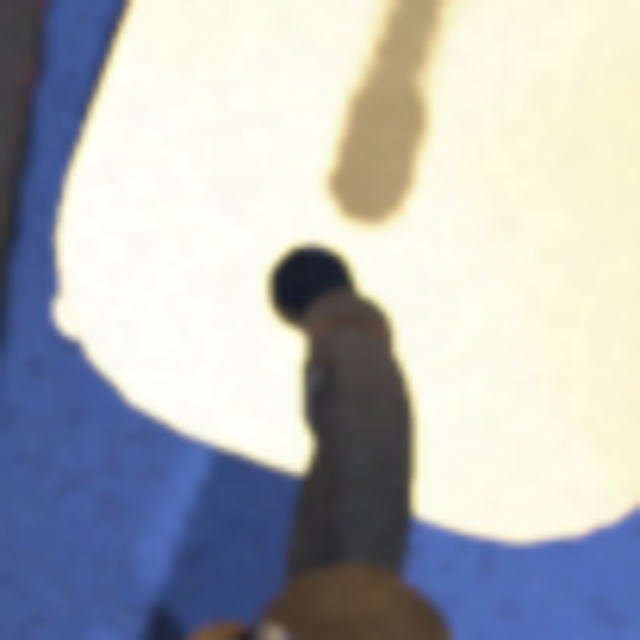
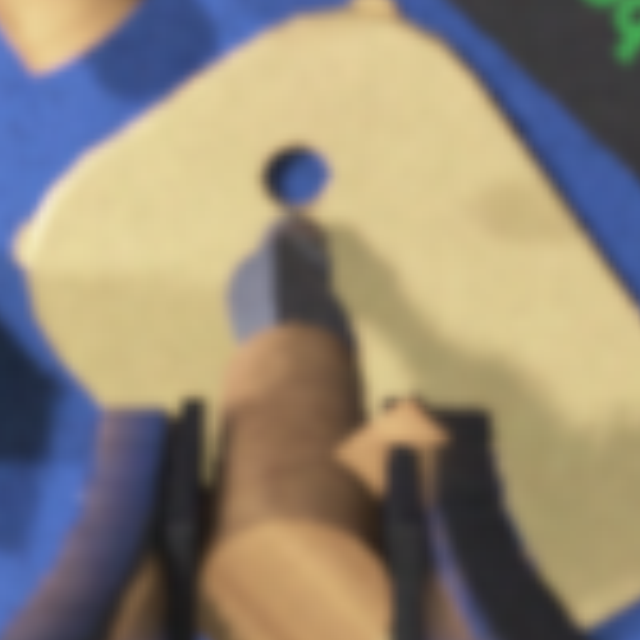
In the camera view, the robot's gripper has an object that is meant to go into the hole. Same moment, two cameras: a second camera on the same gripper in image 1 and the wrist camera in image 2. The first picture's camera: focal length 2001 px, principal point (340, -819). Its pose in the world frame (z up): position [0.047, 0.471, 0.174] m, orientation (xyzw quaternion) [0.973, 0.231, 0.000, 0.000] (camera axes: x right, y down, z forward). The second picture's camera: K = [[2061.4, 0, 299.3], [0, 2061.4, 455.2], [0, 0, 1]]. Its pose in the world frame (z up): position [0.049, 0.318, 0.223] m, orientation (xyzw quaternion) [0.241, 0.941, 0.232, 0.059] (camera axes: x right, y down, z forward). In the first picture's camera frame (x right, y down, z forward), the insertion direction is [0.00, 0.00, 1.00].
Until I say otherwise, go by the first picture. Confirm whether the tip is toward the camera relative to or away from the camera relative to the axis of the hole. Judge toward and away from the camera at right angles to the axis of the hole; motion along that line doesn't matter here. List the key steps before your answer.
The first picture: tip at (348, 334), hole at (311, 288)
The second picture: tip at (295, 244), hole at (296, 179)
Let g be the gap along the axis, d the offset away from the first picture's camera, and s the offset to the right in the first picture
s ≈ 3.1 mm
In the first picture it looks 3.1 mm out along the axis: 0.48 g + 0.87 d - 0.01 s = 3.1
In the second picture it looks 6.9 mm out along the axis: 0.34 g - 0.54 d + 0.77 s = 6.9
Solving: g = 10.1 mm, d = -2.0 mm
Answer: toward
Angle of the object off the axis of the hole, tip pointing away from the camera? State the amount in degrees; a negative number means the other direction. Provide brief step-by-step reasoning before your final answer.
Tip at (348, 334)
30 mm back along its center line: (350, 605)
If it were straight, that would be at (350, 605)
The difference has a component of 0.0 px toward the camera
At about 15.68 px/mm, that's 0.0 / 15.68 = 0.0 mm
Its rear end leans asin(0.0 / 30) = 0° that way
Answer: 0
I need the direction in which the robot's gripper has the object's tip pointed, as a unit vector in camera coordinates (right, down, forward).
[0.00, 0.00, 1.00]
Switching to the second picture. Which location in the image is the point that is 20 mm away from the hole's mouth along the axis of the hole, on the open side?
(296, 247)
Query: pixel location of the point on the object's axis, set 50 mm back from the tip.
(294, 462)
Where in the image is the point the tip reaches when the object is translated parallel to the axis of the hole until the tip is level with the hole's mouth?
(295, 210)
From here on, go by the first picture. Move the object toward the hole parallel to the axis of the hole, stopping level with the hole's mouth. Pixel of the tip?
(348, 264)
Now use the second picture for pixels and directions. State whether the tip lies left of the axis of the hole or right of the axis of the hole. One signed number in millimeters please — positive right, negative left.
-0.1
